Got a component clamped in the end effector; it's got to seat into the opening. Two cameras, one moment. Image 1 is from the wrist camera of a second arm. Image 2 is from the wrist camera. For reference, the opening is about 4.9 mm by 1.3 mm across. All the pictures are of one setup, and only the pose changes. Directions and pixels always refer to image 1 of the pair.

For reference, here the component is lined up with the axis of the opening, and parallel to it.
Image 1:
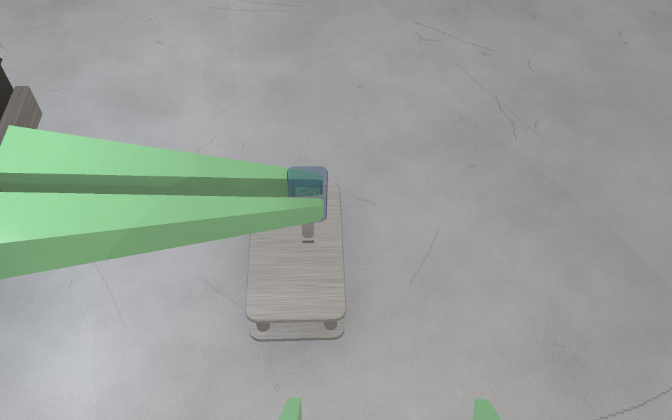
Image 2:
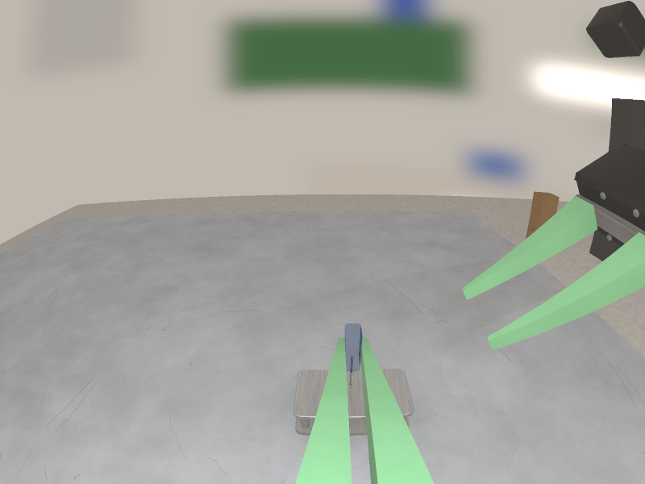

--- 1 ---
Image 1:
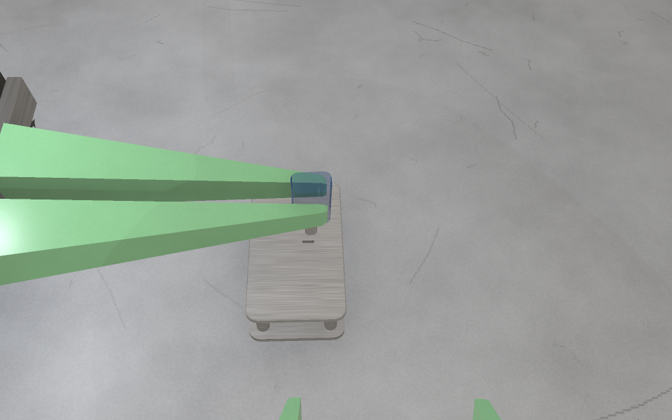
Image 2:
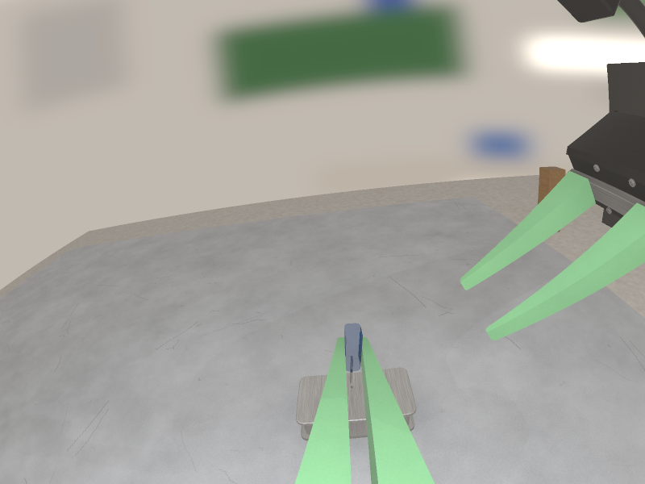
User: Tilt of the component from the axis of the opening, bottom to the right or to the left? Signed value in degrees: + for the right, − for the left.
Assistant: 0
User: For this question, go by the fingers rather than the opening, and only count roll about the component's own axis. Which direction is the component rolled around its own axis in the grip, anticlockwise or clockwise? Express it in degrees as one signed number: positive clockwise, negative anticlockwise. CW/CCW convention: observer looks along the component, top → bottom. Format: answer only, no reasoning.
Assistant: -3
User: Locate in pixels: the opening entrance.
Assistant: (308,241)
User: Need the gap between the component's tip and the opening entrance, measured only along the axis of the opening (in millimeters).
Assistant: 4.6
